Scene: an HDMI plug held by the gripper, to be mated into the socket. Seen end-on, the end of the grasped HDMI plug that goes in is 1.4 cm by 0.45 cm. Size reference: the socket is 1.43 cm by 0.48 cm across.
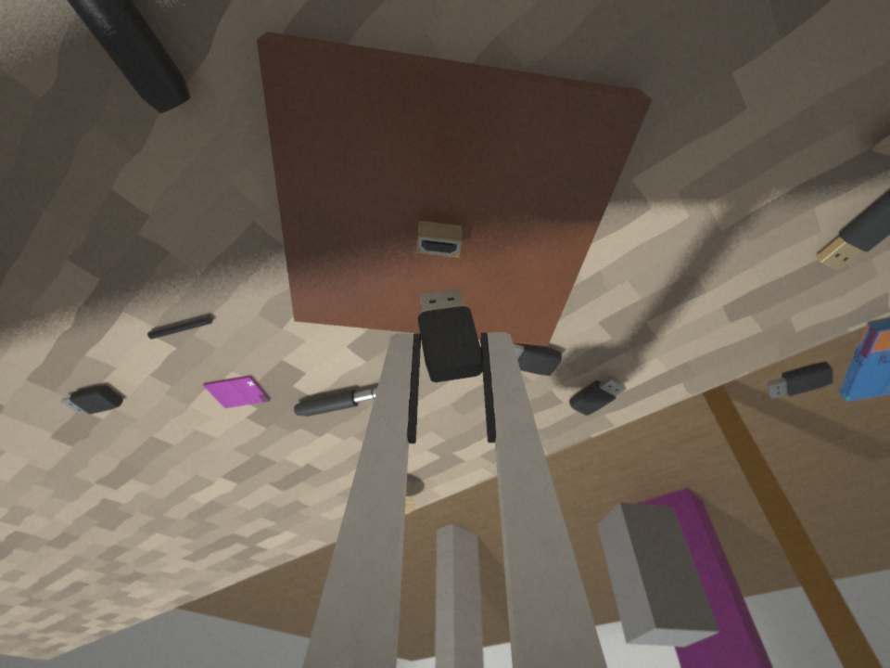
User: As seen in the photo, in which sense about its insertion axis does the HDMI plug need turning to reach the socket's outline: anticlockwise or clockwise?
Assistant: clockwise

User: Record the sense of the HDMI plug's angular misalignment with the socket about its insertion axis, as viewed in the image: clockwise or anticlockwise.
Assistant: anticlockwise

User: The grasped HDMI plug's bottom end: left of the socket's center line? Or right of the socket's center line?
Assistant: Right

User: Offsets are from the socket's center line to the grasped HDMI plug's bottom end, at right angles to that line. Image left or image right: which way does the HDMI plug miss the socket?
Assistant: Image right

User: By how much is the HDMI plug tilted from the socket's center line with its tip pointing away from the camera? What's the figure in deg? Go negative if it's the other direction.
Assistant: -10

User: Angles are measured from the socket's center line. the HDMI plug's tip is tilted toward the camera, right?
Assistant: yes

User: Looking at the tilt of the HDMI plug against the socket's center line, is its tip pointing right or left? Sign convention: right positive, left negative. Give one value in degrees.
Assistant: -10

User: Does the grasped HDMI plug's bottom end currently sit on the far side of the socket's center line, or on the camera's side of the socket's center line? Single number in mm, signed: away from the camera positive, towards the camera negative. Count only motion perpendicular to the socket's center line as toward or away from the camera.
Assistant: -3

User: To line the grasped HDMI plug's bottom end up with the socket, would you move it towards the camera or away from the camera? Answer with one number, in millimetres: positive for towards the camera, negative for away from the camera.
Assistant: -3

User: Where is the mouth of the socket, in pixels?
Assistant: x=438, y=246

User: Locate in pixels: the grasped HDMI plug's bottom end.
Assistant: x=439, y=295

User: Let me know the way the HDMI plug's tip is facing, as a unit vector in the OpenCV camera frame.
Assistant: [-0.17, -0.81, 0.57]

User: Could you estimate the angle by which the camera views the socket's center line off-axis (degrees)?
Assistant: 33°

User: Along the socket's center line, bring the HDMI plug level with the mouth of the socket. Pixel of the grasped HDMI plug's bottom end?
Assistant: x=440, y=241
